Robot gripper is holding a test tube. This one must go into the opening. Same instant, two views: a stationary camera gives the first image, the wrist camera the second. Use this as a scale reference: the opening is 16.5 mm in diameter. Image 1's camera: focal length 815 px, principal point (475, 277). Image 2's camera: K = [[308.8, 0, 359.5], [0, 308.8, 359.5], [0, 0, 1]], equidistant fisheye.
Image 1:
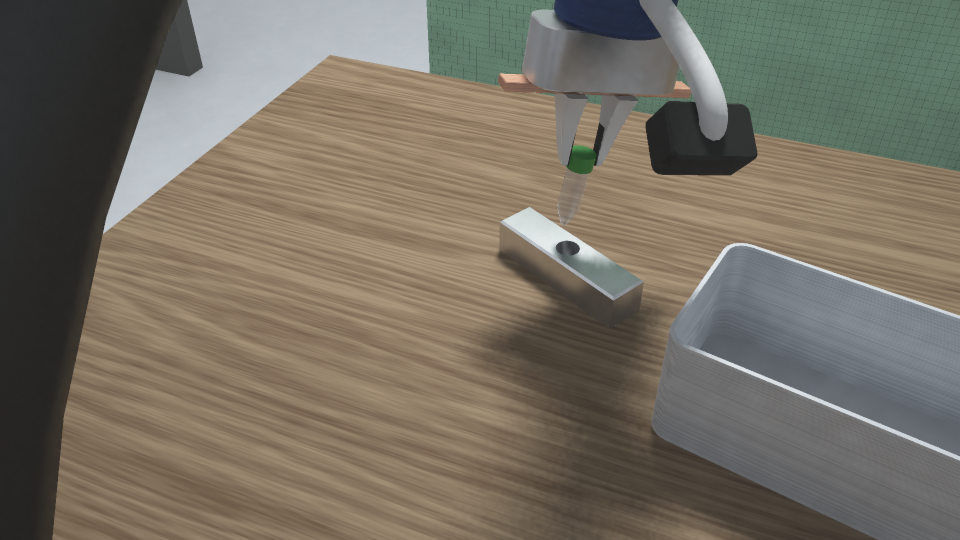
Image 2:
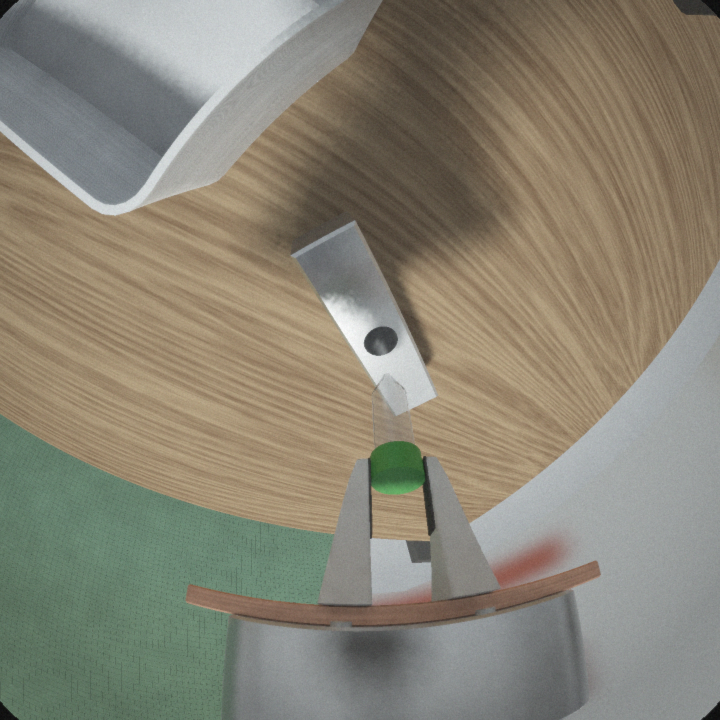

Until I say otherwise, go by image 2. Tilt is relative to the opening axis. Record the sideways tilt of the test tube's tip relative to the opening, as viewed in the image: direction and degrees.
Right, 9°
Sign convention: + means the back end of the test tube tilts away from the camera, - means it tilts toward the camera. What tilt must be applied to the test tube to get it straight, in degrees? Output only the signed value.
+4
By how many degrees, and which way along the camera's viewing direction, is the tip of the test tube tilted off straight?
4° away from the camera
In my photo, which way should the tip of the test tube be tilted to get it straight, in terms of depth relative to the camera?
Toward the camera
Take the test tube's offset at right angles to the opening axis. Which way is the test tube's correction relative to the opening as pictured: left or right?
Right
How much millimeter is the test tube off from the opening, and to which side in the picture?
3 mm to the left
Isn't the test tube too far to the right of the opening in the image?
No
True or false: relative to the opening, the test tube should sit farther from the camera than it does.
False
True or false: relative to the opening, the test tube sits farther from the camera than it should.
True
